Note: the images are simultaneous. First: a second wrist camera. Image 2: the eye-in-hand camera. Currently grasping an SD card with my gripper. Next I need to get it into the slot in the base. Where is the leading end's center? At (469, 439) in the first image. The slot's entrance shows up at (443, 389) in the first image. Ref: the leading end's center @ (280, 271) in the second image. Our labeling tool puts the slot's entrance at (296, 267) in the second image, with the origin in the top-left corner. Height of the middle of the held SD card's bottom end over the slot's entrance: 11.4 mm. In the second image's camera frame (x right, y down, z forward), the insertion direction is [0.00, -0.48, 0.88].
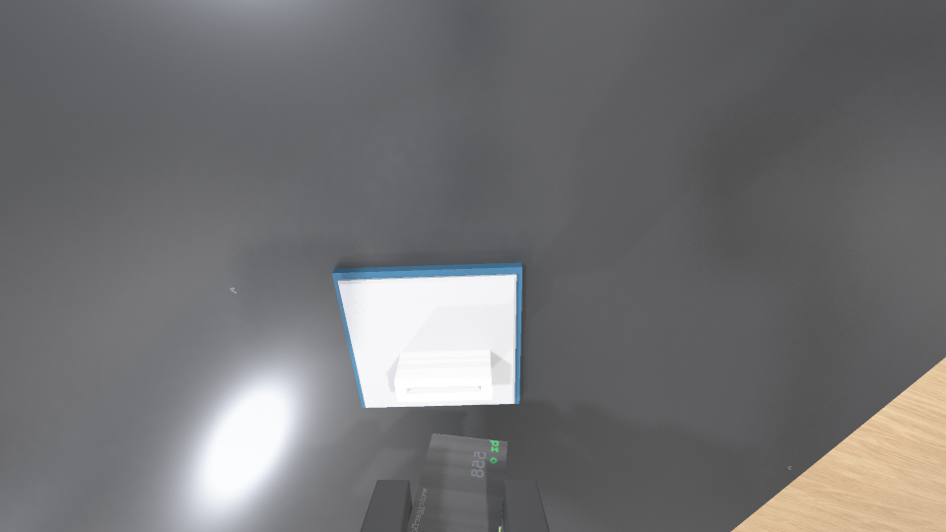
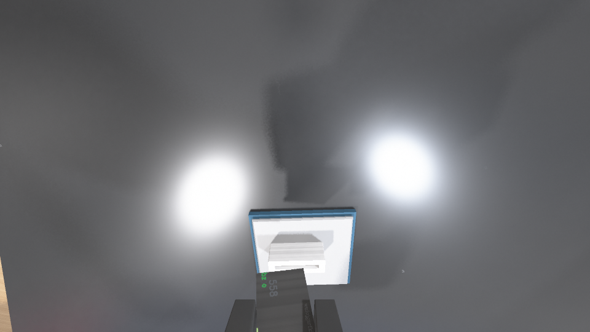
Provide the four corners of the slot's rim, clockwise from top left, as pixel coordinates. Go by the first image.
(405, 387), (481, 385), (481, 392), (406, 394)
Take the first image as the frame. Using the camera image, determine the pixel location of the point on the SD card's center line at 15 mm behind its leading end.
(462, 481)
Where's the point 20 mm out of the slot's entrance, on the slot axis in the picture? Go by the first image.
(439, 440)
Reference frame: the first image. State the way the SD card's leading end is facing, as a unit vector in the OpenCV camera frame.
[0.13, -0.46, 0.88]
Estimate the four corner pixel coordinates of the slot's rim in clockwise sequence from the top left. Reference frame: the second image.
(274, 265), (319, 264), (318, 268), (275, 269)
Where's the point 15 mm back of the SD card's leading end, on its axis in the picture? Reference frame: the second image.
(282, 299)
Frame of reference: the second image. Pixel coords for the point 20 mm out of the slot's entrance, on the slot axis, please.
(297, 300)
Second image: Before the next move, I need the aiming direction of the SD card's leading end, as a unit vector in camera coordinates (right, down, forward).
[-0.13, -0.50, 0.86]
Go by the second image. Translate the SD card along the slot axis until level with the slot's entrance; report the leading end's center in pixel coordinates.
(281, 254)
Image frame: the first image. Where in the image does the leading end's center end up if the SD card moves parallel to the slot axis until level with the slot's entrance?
(470, 411)
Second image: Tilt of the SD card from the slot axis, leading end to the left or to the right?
Left
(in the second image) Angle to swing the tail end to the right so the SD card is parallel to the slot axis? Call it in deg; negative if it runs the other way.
-8
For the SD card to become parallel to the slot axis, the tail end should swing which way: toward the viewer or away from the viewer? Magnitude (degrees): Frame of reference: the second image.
1 deg toward
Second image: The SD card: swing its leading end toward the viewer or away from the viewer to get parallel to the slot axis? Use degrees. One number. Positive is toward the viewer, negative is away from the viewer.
-1
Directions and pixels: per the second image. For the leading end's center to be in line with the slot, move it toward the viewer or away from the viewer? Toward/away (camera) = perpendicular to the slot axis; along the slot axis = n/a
Away
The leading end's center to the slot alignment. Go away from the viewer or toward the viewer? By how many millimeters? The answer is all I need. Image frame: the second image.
10 mm away
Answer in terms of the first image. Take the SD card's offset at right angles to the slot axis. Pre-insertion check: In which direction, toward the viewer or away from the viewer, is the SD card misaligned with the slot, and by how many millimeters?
Away from the viewer, 10 mm
